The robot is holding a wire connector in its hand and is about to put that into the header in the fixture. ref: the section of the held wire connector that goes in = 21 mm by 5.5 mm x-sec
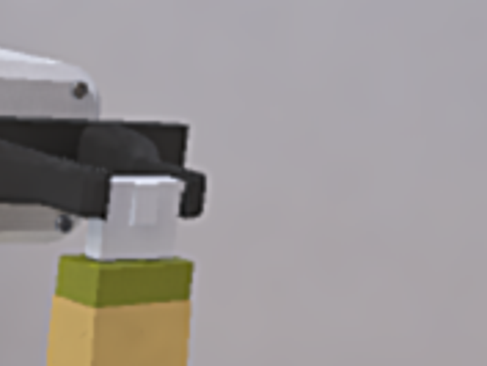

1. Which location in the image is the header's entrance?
(128, 257)

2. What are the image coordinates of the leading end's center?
(129, 257)

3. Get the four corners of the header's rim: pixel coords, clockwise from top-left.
(83, 257), (153, 253), (171, 258), (101, 262)

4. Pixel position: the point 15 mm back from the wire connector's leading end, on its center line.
(136, 193)

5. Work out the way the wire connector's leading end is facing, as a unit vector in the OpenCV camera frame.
[-0.13, 0.98, 0.12]

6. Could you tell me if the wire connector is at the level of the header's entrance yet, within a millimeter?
yes

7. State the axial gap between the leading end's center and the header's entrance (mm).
1 mm

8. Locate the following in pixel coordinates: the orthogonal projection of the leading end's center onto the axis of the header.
(128, 255)

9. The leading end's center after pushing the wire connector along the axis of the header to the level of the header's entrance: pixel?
(129, 259)

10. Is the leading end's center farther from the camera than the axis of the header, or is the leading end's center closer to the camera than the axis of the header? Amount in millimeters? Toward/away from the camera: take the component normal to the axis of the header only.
Can't tell exactly from this view: somewhere between 10 mm closer and 5 mm farther. I'd look again from closer, or from another side.

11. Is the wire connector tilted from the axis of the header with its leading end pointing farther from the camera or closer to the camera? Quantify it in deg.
0°

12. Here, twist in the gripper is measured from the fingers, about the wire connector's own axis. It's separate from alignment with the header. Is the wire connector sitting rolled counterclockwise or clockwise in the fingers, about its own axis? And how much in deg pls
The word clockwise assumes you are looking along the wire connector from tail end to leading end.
0°

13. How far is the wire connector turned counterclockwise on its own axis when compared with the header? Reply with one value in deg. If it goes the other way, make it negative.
-5

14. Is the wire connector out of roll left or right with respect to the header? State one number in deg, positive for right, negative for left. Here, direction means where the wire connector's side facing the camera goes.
-5

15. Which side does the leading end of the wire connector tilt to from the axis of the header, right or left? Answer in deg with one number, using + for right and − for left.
0
